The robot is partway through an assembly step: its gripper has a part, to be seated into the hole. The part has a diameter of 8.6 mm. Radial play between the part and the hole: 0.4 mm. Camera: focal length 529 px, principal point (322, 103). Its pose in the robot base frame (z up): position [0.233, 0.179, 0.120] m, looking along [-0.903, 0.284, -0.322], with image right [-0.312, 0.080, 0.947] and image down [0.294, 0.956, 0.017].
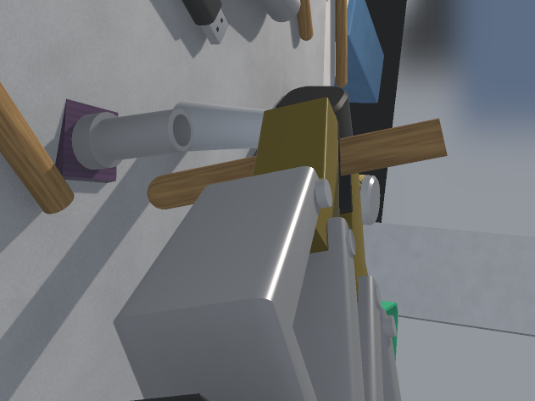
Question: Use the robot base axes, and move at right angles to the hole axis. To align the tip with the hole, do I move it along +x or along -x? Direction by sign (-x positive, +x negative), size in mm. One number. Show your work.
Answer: Move down in the image ≈ -16.3 mm, along [0.32, 0.93, 0.14]
Move farther from the camera ≈ 17.6 mm, along [-0.94, 0.33, -0.02]
x: -16.3 × 0.32 + 17.6 × -0.94 = -21.8 mm
Final answer: 21.8
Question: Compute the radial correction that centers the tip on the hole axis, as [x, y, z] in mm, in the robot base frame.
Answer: [-21.9, -9.4, -2.8]
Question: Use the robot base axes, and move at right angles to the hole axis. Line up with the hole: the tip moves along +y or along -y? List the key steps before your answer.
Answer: Move down in the image ≈ -16.3 mm, along [0.32, 0.93, 0.14]
Move farther from the camera ≈ 17.6 mm, along [-0.94, 0.33, -0.02]
y: -16.3 × 0.93 + 17.6 × 0.33 = -9.4 mm
Final answer: -y
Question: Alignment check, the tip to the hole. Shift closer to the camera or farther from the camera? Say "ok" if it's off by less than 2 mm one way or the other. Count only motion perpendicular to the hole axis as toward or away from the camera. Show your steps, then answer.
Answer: Tip at (150, 194), hole at (182, 130)
Gap along the axis ≈ 0.3 mm
Pushed straight in, it lands at (149, 195)
Its miss has a component of 38.1 px closer to the camera
Scale that way ≈ 2.16 px/mm
Offset = 38.1 / 2.16 = 17.6 mm
Final answer: farther
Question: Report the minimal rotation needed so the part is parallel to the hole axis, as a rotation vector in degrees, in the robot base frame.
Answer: [-3, 6, 1]
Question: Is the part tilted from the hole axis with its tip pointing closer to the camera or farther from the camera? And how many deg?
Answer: closer, 5 degrees
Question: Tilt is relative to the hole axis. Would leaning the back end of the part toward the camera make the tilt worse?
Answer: No
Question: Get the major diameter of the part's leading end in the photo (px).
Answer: 16 px
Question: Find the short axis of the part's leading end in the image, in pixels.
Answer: 9 px
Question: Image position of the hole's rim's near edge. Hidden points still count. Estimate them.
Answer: (172, 130)
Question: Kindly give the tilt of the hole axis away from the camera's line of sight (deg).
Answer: 58 degrees
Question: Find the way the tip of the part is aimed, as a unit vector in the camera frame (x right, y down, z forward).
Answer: [-0.96, 0.21, 0.21]
